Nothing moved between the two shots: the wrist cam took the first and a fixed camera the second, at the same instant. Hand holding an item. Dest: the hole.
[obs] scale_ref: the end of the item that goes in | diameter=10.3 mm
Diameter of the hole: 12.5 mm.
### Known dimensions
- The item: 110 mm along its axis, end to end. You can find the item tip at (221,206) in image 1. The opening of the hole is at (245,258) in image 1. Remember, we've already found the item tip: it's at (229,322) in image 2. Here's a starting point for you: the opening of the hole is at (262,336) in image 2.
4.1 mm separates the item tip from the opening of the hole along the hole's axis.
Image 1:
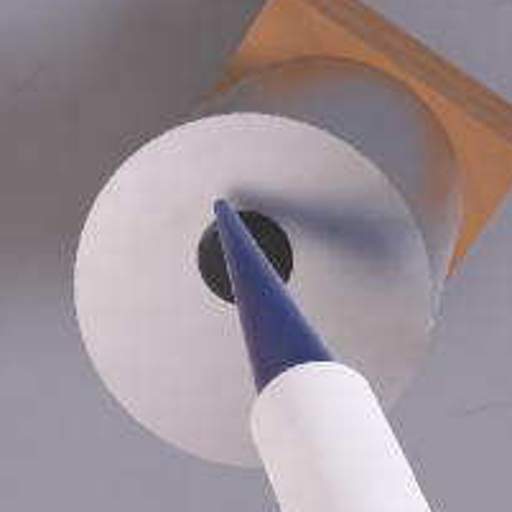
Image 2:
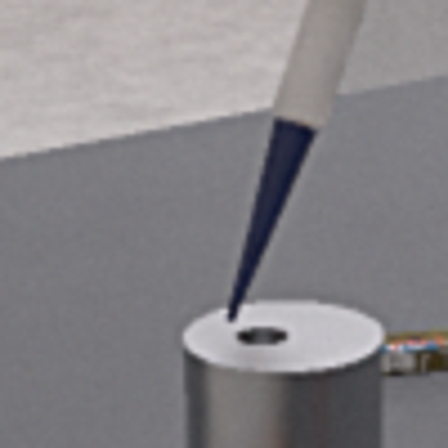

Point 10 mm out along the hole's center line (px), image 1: (232,274)
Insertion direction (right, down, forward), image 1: [0.08, -0.29, 0.95]
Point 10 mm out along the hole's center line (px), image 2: (262,295)
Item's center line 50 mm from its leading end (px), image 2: (299,113)
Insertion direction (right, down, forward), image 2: [0.04, 0.90, 0.43]
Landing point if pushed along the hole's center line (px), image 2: (229,338)
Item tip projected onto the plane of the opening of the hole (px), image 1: (227,200)
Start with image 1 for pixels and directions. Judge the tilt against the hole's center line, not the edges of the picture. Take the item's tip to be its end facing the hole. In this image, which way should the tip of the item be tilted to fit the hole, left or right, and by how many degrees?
Right, 20 degrees
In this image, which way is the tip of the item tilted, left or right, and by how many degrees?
Left, 20 degrees
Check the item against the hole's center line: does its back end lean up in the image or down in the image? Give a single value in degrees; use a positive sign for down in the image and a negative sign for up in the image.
17
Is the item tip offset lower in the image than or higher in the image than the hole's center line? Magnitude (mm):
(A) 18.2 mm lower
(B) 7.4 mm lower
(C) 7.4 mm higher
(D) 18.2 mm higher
C
